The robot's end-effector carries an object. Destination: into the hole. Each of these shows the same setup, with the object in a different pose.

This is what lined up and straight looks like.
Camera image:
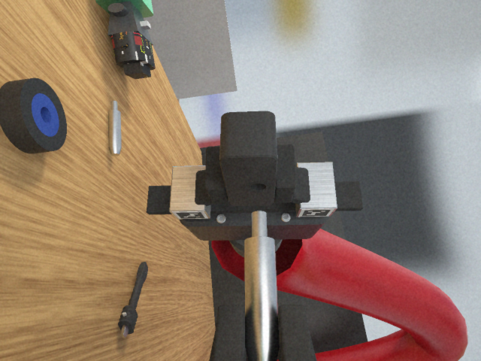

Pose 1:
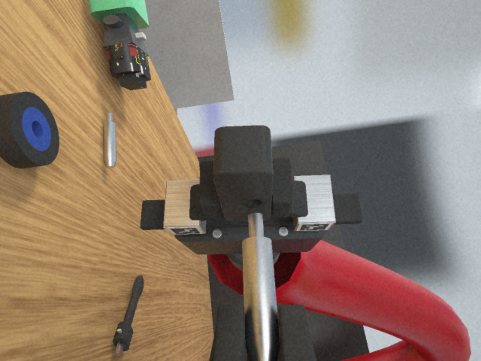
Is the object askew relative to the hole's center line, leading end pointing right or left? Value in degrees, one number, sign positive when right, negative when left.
-1

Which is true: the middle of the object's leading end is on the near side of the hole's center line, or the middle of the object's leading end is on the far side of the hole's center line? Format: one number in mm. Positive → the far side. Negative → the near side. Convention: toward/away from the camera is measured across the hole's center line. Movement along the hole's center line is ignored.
3.7

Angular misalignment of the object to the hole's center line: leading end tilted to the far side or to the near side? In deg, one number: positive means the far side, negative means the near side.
3

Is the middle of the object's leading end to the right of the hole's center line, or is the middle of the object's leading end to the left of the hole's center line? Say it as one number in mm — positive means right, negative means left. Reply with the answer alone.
0.3

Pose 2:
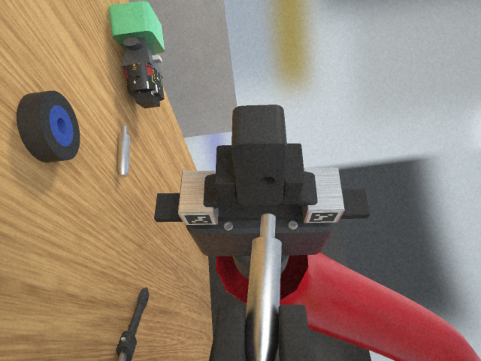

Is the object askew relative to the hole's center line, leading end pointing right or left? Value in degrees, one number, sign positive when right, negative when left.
5

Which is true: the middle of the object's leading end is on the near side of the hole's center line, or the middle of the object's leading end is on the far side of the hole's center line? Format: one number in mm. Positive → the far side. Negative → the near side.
3.9

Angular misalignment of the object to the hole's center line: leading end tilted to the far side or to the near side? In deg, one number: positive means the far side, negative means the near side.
-1

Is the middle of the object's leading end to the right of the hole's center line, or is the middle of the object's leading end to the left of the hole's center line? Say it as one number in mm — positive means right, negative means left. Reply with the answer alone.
-0.2

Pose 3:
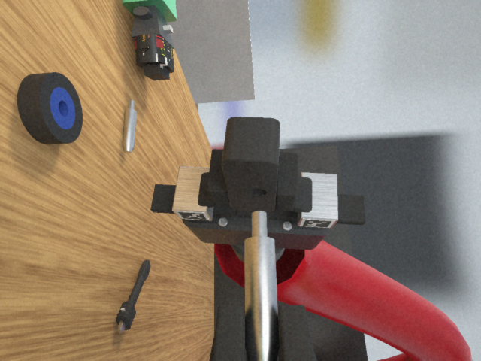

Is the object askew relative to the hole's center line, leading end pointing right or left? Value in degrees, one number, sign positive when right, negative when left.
-5

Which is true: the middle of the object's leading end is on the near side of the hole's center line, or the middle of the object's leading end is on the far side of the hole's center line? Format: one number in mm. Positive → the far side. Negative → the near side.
-2.0

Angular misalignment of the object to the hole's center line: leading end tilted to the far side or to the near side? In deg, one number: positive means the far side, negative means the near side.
-1

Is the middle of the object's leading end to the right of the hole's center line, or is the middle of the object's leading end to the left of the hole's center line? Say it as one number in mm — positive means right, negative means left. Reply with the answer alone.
0.4
